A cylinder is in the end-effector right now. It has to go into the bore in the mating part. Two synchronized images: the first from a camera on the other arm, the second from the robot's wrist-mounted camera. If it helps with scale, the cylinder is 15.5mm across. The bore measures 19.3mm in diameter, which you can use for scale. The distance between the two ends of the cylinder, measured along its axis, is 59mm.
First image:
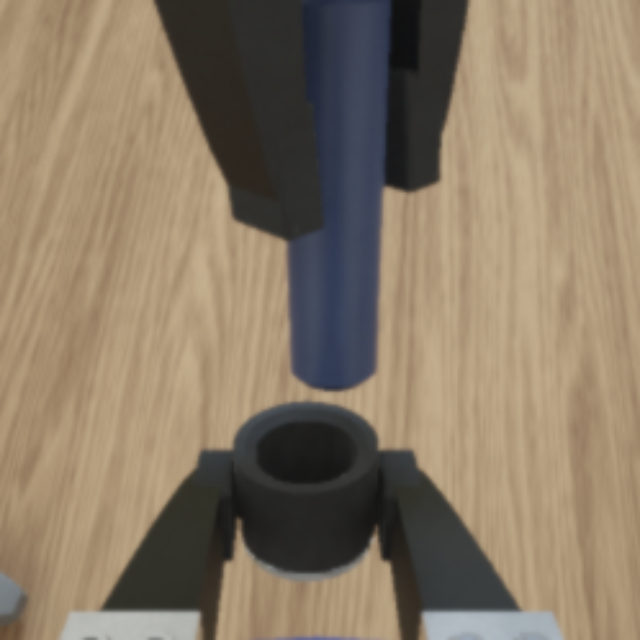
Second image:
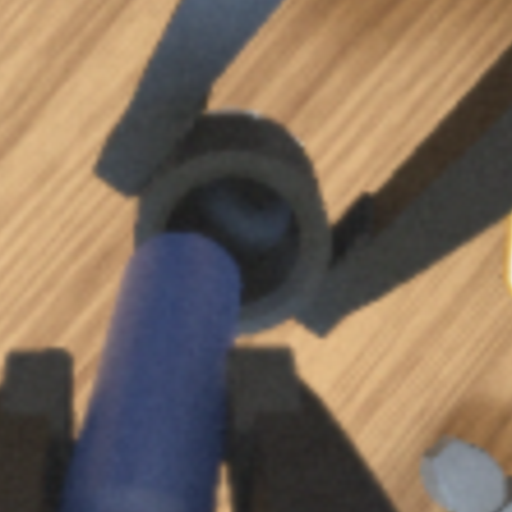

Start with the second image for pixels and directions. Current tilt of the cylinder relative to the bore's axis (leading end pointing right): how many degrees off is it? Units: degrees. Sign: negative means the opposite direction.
4.8
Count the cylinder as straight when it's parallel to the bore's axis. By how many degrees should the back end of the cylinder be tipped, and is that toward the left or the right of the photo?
4.8°, toward the right.
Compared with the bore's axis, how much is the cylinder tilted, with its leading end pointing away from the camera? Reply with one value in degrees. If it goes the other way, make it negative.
-5.8
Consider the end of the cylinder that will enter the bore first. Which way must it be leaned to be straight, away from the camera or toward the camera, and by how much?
Away from the camera, 5.8°
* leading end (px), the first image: (333, 376)
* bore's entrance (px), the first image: (305, 443)
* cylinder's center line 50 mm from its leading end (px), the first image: (333, 61)
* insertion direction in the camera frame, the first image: [0.03, 0.75, 0.66]
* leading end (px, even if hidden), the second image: (182, 279)
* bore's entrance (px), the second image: (231, 247)
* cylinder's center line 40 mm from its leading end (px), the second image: (149, 451)
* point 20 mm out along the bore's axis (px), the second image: (236, 301)
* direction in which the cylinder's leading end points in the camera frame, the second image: [0.13, -0.53, 0.84]
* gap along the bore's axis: 12 mm
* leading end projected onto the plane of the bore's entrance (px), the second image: (182, 248)
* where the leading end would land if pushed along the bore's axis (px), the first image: (333, 429)
